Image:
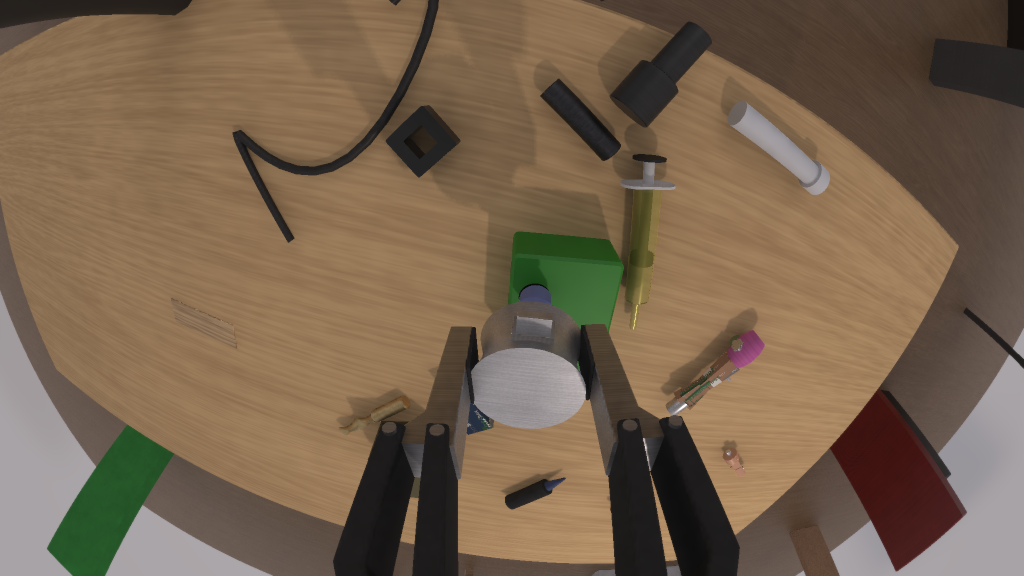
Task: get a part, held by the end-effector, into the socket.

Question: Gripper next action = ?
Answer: Swing the part's tail end 5° right and 2° towards the camera, pivoting on its tip. Move the part 0.6 mm left and 2.1 mm away from the camera. Then guide it straight in.

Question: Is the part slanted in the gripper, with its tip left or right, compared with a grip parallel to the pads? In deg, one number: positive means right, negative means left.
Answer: +6

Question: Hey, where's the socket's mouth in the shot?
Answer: (534,297)

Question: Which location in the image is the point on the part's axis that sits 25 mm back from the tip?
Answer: (533,327)

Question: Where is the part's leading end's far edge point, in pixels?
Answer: (536,311)

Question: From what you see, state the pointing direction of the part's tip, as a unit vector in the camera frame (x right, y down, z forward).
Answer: [0.09, -0.51, 0.86]

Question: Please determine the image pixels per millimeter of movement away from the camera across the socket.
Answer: 1.6

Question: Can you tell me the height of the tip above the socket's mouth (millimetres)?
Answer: 4.7 mm

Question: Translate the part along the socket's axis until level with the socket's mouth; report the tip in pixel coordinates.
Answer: (535,294)

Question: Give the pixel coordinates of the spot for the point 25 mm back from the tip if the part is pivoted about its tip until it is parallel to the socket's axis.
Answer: (537,325)
